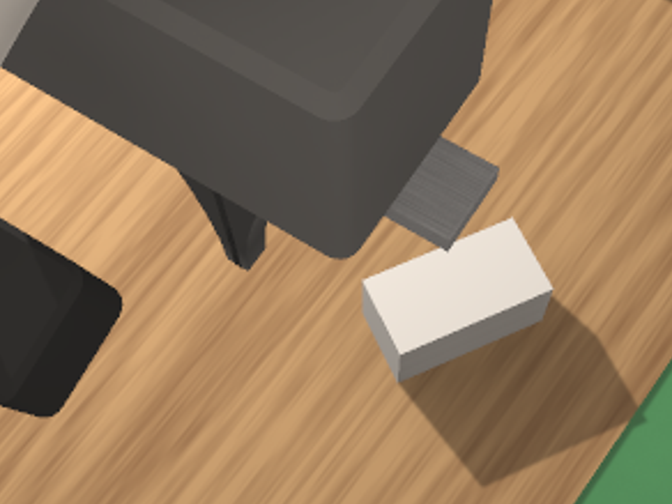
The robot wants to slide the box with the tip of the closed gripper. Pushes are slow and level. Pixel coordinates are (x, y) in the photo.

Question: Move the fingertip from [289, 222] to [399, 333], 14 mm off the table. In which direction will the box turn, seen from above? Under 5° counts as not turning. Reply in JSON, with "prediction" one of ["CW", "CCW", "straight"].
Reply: {"prediction": "CCW"}
